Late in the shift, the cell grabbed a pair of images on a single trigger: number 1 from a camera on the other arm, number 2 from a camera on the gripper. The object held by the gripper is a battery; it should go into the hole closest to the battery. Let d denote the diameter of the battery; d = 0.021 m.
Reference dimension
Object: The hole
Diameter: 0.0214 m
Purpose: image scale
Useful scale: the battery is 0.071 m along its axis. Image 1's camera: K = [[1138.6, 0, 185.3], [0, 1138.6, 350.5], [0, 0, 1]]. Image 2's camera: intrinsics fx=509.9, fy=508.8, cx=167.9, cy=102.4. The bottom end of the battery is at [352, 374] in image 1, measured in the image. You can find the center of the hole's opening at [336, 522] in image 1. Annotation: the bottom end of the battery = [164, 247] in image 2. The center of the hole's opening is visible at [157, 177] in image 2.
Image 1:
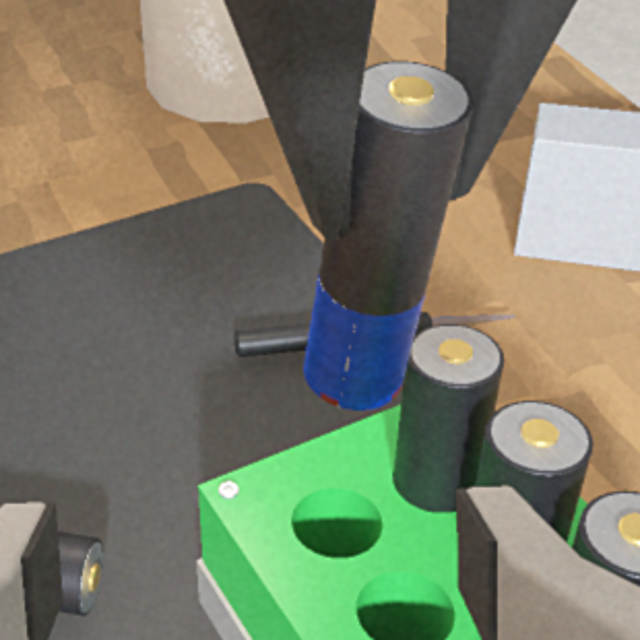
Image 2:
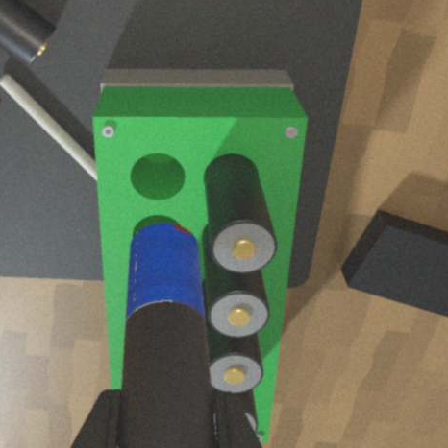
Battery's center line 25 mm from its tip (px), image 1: [370, 288]
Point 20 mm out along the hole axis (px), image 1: [340, 464]
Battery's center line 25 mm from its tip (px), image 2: [165, 318]
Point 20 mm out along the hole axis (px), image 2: [155, 207]
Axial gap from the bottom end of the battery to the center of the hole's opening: 44.1 mm
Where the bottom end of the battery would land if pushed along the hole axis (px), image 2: [166, 171]
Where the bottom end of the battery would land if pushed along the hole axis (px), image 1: [343, 510]

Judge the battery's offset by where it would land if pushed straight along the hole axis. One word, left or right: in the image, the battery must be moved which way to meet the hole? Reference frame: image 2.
left

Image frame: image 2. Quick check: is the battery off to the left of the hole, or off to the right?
It's off to the right.

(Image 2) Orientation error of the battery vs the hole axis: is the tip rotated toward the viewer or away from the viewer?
Toward

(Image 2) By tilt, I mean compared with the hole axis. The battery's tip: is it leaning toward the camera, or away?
toward

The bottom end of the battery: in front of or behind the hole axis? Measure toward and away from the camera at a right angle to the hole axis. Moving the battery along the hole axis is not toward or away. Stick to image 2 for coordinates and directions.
In front

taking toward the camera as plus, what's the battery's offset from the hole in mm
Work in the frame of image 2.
+2.6 mm
